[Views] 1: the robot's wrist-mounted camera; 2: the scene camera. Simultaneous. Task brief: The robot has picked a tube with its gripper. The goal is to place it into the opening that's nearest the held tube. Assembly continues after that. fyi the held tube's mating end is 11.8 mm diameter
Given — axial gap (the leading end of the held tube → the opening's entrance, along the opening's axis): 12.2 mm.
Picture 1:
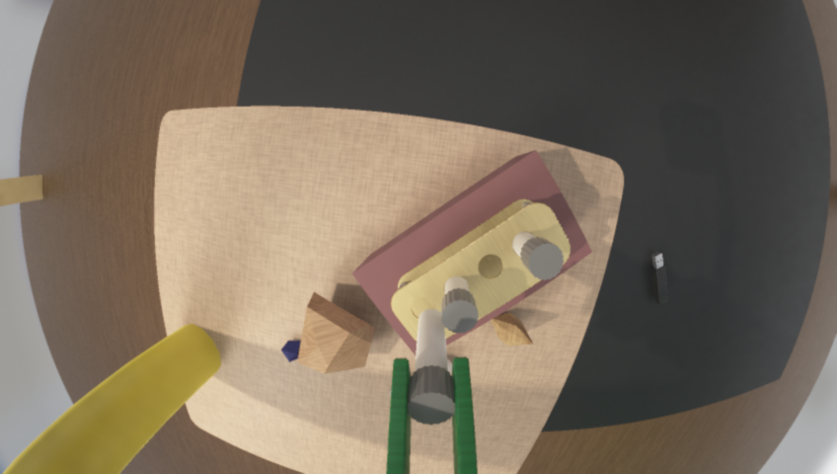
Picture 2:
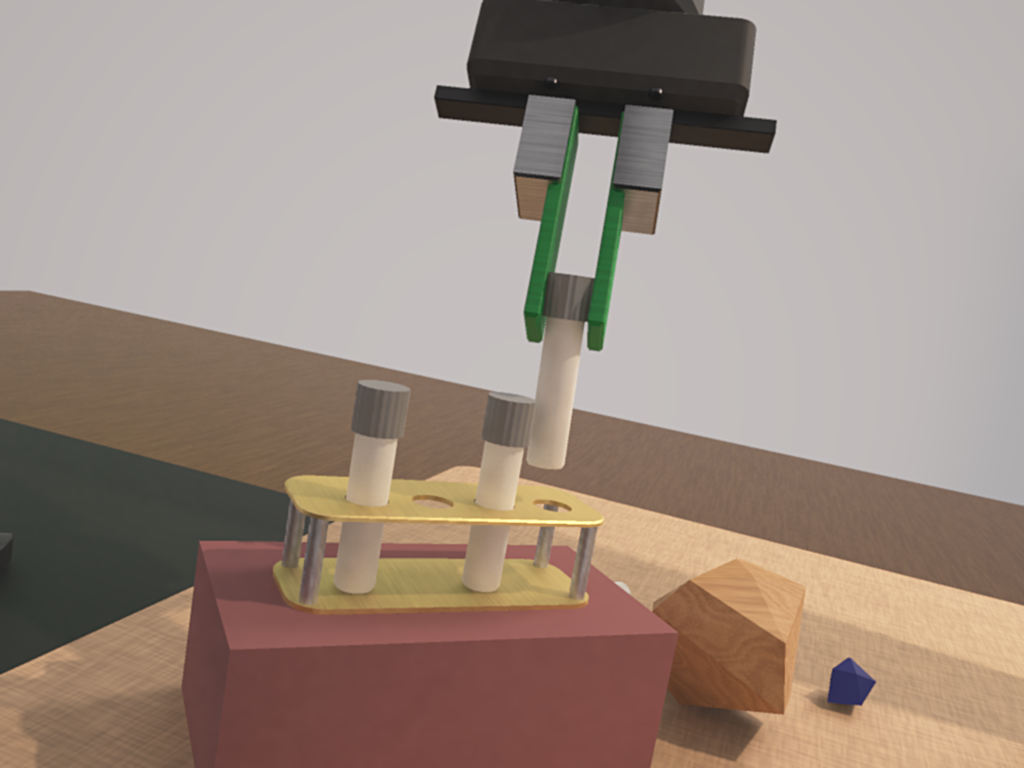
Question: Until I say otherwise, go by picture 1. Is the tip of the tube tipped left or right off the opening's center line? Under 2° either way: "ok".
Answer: Left
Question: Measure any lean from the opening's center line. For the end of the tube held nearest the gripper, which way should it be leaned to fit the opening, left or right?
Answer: left
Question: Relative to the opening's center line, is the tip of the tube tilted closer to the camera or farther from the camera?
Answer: Closer
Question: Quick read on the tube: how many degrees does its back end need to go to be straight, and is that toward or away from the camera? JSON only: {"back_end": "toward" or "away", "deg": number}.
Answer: {"back_end": "toward", "deg": 2}
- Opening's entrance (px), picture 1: (423, 308)
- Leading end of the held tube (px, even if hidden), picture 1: (431, 318)
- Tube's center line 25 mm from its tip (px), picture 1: (431, 348)
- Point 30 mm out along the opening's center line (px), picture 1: (418, 337)
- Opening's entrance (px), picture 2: (552, 505)
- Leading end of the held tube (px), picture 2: (544, 465)
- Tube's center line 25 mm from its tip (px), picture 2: (556, 385)
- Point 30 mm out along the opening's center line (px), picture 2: (569, 412)
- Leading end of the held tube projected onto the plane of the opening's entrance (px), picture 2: (538, 502)
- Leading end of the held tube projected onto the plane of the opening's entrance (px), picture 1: (432, 308)
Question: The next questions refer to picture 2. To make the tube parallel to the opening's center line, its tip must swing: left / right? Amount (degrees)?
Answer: 2° left
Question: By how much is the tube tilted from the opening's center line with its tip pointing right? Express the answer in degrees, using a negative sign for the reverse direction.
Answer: 2
